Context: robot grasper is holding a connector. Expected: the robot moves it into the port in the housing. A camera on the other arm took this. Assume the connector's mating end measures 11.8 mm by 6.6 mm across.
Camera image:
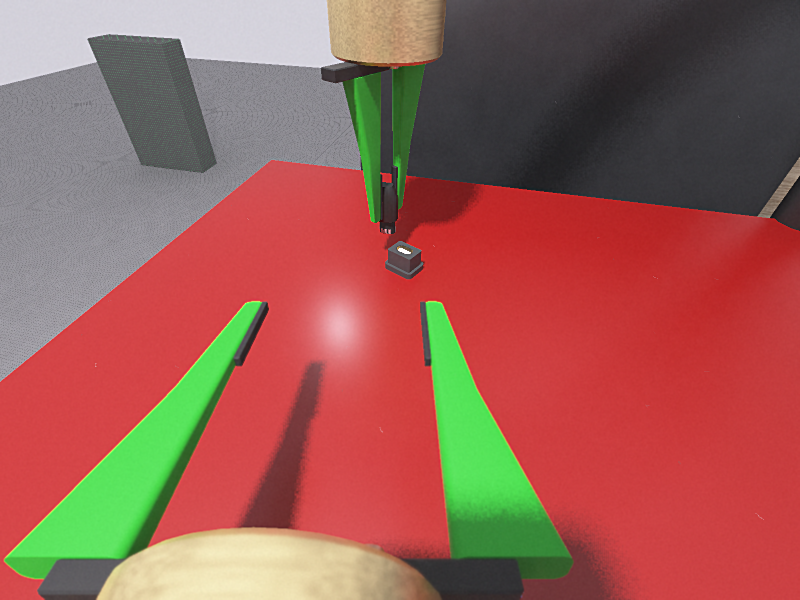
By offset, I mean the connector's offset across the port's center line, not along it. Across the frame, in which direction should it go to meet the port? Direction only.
right

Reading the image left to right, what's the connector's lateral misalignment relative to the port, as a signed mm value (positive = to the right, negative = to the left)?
-12.7 mm

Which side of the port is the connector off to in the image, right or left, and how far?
Left, 12.7 mm

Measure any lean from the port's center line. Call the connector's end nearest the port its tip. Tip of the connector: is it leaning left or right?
Right.

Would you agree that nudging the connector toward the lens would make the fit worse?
No

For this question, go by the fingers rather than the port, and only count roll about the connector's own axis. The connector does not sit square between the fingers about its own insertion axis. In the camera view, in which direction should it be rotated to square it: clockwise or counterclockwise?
Clockwise

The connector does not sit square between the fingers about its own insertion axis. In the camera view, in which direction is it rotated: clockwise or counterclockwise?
Counterclockwise

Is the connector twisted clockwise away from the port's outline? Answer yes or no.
No
